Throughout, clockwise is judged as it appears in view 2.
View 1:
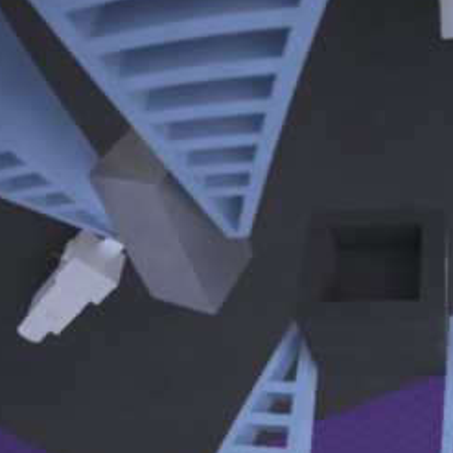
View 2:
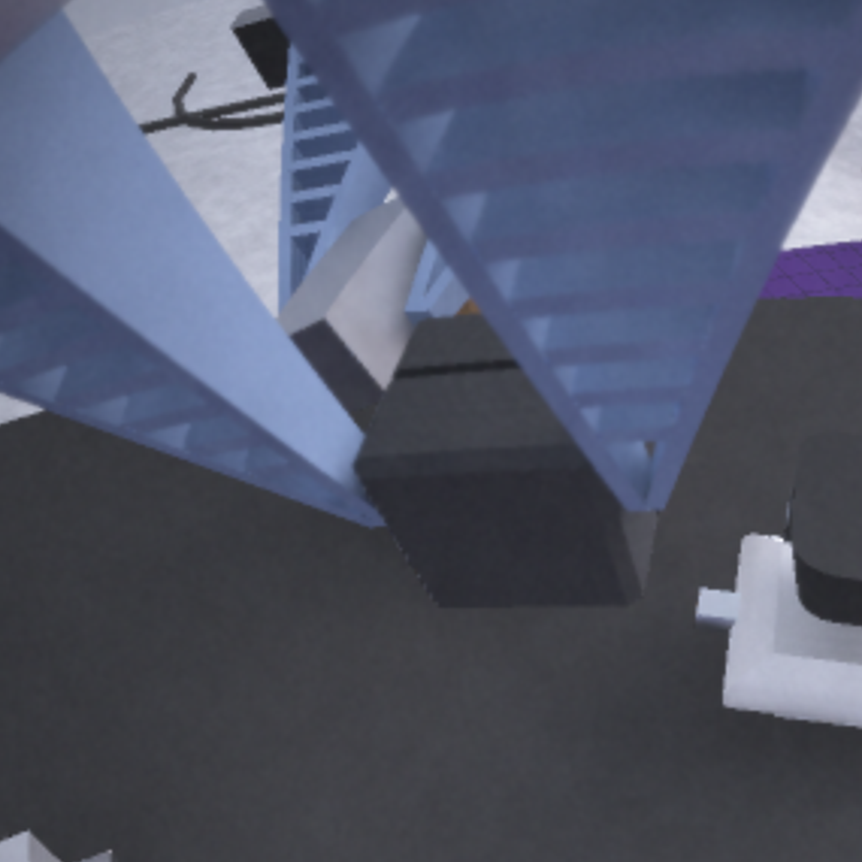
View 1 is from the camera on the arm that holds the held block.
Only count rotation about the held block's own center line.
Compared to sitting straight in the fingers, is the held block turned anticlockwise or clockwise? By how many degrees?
18 degrees anticlockwise
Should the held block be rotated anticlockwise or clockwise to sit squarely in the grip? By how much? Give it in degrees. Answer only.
18 degrees clockwise
